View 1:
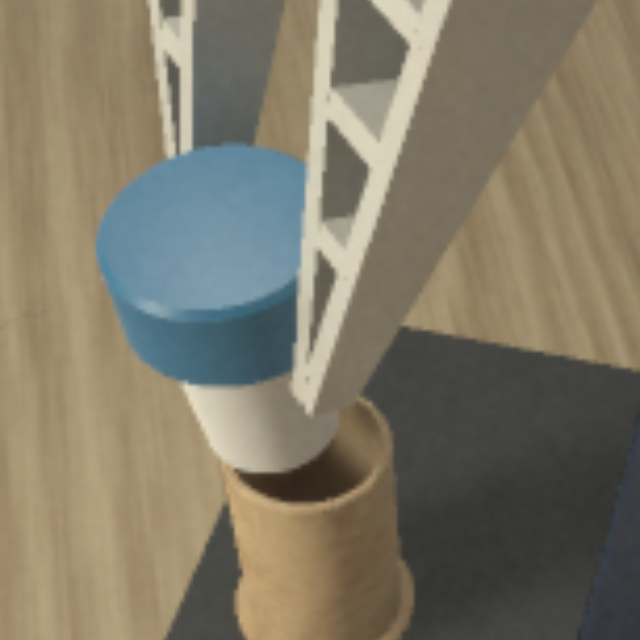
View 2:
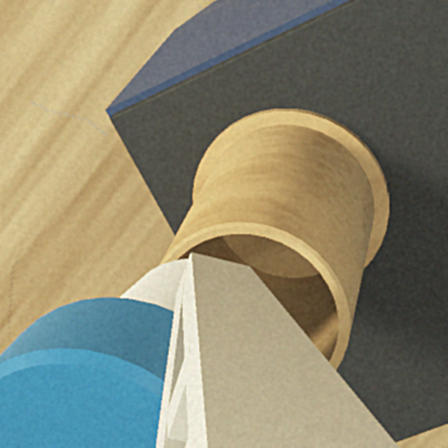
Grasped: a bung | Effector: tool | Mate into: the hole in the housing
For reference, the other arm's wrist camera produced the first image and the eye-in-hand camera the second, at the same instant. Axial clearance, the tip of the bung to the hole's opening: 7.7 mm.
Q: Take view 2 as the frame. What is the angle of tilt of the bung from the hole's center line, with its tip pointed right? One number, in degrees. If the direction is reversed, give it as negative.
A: 5.2
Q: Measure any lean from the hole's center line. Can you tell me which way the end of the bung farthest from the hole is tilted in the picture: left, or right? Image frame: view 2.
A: Left
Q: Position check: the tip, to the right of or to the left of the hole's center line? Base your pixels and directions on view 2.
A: left
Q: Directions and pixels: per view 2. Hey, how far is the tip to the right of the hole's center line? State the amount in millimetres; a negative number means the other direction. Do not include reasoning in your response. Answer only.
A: -4.5
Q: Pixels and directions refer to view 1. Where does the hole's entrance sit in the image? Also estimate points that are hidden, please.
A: [306, 444]
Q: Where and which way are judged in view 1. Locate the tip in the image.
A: [272, 420]
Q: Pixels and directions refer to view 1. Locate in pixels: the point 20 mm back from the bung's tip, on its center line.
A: [244, 322]
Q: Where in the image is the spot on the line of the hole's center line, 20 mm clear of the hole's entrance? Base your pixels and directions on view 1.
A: [293, 346]
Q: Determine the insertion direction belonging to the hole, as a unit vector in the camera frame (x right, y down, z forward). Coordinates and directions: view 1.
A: [-0.03, 0.57, 0.82]
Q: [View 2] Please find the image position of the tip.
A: [199, 334]
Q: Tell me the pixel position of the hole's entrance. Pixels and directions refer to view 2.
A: [247, 318]
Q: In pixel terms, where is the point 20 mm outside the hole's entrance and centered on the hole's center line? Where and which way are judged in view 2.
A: [216, 401]
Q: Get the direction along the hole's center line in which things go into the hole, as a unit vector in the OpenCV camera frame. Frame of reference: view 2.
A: [0.22, -0.28, 0.94]
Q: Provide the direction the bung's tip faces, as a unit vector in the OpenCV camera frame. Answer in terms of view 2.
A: [0.30, -0.24, 0.92]
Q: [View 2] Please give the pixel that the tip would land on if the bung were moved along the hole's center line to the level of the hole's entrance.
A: [212, 305]
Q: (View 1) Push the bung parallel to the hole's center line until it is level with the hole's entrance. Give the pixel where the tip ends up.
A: [278, 456]
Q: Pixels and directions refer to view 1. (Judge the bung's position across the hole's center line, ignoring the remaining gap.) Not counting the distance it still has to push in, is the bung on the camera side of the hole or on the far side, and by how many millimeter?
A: On the camera side, 1.6 mm.
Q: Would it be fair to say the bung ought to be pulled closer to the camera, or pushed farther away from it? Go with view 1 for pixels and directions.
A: pushed
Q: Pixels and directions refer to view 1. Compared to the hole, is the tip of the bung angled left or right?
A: Right.
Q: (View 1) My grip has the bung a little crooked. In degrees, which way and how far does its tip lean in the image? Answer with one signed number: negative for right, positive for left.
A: -5.0°
